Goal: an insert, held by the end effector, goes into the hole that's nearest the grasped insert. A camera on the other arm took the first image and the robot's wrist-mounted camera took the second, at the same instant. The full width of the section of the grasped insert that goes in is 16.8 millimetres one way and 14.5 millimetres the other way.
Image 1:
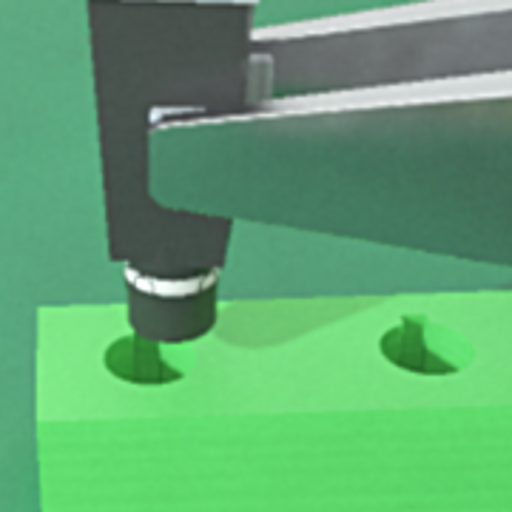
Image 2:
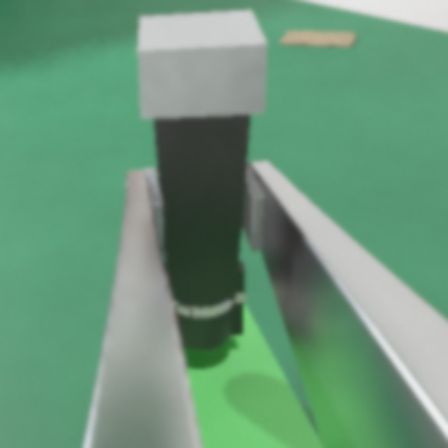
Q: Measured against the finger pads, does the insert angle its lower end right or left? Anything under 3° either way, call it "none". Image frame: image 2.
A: none

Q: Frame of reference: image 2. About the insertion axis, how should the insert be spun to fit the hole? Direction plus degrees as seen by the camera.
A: CCW 12°

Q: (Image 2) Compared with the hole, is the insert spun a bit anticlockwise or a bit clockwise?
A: clockwise

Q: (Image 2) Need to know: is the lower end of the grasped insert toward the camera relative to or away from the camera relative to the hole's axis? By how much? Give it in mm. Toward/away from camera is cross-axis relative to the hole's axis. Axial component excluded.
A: Toward, 3 mm

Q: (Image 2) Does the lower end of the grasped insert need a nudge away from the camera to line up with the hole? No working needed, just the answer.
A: Yes
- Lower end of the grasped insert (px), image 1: [171, 319]
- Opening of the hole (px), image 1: [149, 357]
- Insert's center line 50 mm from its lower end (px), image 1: [174, 18]
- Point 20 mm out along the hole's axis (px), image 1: [149, 252]
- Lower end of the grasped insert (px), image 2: [199, 331]
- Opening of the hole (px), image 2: [197, 348]
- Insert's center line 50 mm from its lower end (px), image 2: [198, 126]
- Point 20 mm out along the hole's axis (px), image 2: [196, 276]
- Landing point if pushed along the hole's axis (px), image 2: [200, 357]
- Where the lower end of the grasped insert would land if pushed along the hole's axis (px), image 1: [171, 357]
